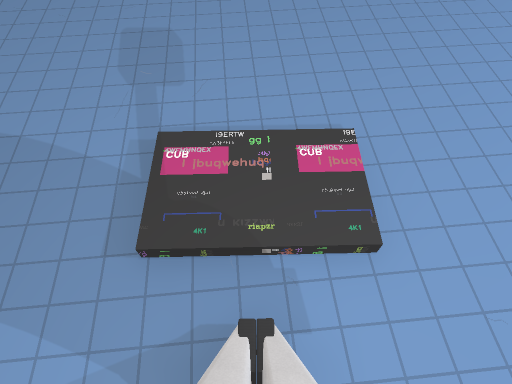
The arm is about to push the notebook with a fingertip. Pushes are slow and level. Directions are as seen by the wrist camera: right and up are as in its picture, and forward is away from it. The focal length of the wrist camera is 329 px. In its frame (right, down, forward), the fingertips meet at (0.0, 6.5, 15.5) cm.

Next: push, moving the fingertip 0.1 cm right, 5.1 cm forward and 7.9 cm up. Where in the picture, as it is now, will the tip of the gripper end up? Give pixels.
(257, 169)

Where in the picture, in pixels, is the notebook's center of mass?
(257, 186)

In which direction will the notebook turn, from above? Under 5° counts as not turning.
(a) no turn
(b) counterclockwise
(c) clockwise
a
